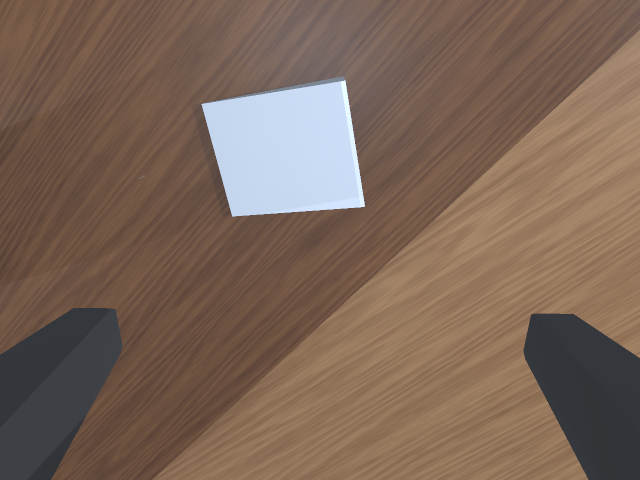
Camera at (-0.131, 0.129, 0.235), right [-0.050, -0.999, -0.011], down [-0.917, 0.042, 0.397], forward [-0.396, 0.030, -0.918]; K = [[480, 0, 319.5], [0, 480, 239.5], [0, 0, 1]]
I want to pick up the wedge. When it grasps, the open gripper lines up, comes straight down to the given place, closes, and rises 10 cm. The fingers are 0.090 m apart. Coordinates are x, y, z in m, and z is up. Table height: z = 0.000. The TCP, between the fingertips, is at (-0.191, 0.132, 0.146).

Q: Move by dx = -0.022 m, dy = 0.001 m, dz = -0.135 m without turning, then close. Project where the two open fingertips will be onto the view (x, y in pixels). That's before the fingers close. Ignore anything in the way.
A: (234, 210) and (415, 212)

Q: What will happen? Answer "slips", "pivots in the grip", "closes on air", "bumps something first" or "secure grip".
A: slips
